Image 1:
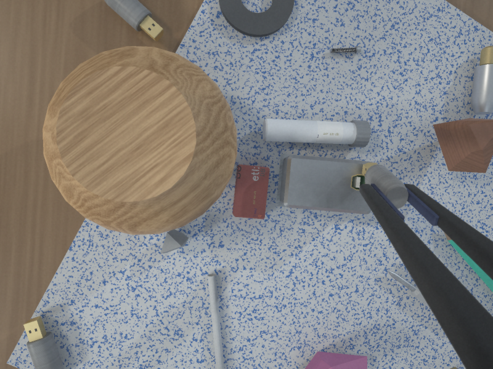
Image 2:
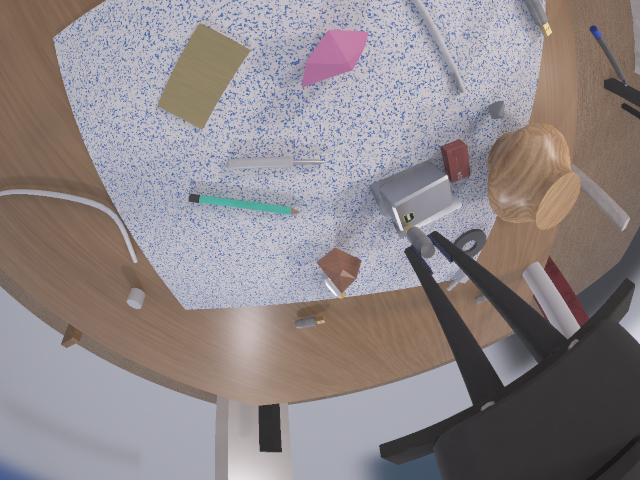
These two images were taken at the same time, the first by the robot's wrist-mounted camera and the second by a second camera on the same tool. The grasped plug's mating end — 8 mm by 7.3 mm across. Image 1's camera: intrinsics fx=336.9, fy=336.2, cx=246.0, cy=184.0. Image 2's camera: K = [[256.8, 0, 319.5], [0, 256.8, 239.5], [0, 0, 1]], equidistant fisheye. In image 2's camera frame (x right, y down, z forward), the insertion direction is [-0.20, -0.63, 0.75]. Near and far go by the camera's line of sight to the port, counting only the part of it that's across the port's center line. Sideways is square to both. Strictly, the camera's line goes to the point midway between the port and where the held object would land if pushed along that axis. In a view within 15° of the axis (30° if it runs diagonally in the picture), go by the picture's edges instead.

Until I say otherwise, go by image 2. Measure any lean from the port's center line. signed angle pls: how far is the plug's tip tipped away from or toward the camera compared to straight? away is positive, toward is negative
+21°

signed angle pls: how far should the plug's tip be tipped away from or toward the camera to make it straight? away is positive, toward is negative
-21°

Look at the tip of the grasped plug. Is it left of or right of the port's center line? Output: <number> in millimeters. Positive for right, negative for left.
-5.8

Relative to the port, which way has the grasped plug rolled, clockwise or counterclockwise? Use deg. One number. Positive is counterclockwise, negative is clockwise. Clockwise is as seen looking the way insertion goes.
5

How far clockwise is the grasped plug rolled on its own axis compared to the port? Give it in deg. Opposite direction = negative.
-5

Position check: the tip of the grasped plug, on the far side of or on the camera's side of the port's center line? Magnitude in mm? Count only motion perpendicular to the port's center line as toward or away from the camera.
7.2 mm to the far side

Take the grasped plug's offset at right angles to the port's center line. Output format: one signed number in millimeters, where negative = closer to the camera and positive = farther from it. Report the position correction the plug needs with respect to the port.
-7.2
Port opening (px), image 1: (358, 182)
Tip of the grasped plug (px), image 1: (368, 168)
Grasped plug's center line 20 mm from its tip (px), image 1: (381, 181)
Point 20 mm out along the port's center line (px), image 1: (370, 183)
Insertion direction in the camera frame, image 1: [0.00, -0.03, 1.00]
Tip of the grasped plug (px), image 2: (409, 229)
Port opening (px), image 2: (409, 217)
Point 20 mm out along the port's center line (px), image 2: (421, 233)
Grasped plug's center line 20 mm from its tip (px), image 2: (417, 239)
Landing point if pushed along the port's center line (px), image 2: (407, 226)
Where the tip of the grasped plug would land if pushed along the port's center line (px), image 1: (366, 169)

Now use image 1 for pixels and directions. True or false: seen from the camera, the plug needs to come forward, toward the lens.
True

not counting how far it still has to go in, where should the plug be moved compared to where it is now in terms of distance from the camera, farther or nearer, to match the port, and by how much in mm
nearer, 4.5 mm
